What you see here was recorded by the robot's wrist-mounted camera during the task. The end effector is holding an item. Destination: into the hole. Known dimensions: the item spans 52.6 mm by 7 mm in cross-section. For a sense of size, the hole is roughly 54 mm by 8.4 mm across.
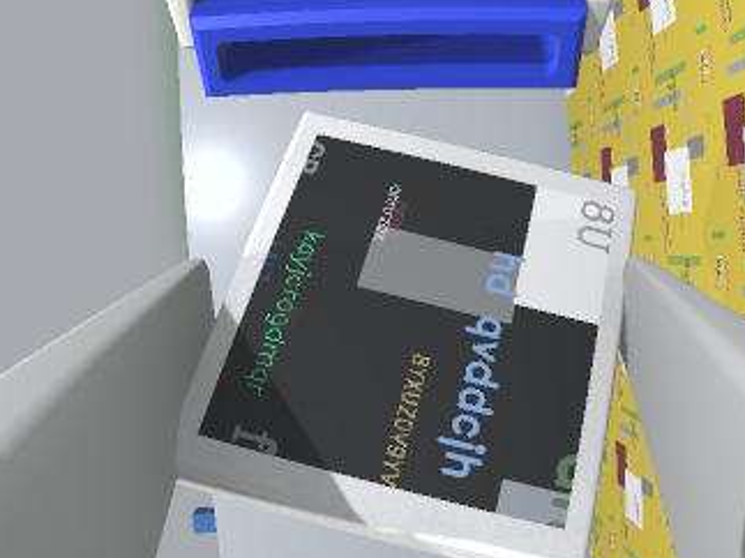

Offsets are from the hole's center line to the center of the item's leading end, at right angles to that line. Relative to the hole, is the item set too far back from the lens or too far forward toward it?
Too far back from the lens, 10.1 mm.
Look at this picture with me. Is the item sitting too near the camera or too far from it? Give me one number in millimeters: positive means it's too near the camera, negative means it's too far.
-10.1 mm
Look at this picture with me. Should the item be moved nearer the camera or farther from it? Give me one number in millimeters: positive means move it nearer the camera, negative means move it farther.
+10.1 mm
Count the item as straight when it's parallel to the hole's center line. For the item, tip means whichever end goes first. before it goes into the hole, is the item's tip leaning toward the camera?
yes
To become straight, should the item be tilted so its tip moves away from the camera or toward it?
It should be tilted so its tip moves away from the camera.
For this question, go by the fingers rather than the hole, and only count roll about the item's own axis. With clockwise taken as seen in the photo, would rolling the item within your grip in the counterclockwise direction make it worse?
No
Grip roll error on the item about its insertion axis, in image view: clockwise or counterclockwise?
clockwise
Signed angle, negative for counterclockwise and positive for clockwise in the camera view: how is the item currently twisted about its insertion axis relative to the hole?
6°
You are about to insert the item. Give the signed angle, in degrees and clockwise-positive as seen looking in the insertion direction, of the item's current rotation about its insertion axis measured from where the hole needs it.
+6°
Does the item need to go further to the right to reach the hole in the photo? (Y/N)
N
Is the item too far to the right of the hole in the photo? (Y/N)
Y
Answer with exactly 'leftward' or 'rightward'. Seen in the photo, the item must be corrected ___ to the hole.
leftward
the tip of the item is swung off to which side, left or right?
right
